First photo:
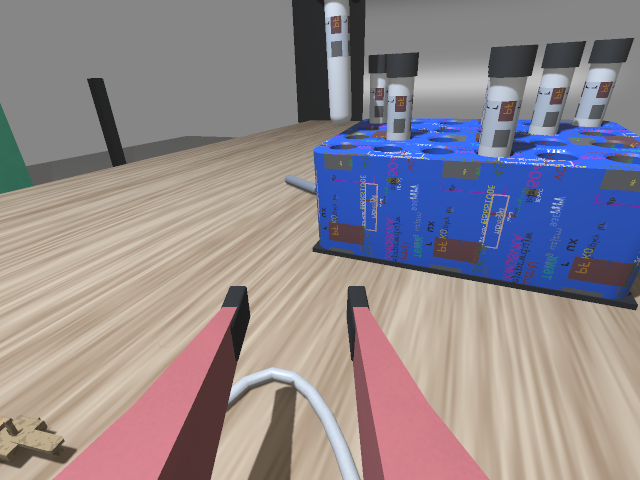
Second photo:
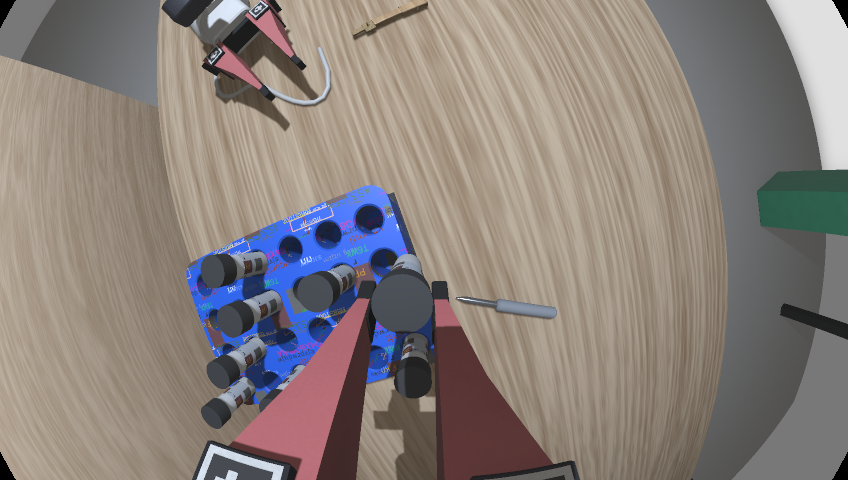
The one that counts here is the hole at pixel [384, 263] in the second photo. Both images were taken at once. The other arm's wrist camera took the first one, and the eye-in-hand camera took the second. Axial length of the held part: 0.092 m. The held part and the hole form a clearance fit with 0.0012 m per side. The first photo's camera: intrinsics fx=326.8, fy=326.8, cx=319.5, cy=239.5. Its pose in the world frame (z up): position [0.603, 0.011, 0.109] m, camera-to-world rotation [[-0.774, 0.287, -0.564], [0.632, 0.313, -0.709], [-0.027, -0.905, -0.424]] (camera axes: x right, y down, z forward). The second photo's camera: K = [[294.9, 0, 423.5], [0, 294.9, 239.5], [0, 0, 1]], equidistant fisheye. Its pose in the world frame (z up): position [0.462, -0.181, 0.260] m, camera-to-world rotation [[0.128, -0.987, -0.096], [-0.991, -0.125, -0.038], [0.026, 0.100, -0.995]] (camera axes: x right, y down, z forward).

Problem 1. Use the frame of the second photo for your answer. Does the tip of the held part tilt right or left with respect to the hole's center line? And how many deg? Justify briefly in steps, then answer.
Tip at (408, 265)
50 mm back along its center line: (405, 280)
If it were straight, that would be at (402, 278)
The difference has a component of 3.6 px right
At about 2.24 px/mm, that's 3.6 / 2.24 = 1.6 mm
Its back end leans asin(1.6 / 50) = 2° that way, so its tip points left
Final answer: Left, 2 deg
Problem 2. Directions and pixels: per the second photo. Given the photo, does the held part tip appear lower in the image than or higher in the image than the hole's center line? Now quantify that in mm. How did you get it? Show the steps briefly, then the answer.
Tip at (408, 265), hole at (384, 263)
Gap along the axis ≈ 5.8 mm
Pushed straight in, it lands at (408, 264)
Its miss has a component of 0.9 px down in the image
Scale that way ≈ 1.56 px/mm
Offset = 0.9 / 1.56 = 0.6 mm
Final answer: Lower, 0.6 mm
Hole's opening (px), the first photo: (357, 136)
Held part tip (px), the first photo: (341, 125)
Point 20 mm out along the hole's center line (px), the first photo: (357, 106)
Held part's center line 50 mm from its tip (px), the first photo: (338, 49)
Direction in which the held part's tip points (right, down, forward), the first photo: [0.07, 0.89, 0.45]
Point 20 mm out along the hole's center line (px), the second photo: (379, 267)
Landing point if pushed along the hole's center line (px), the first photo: (341, 133)
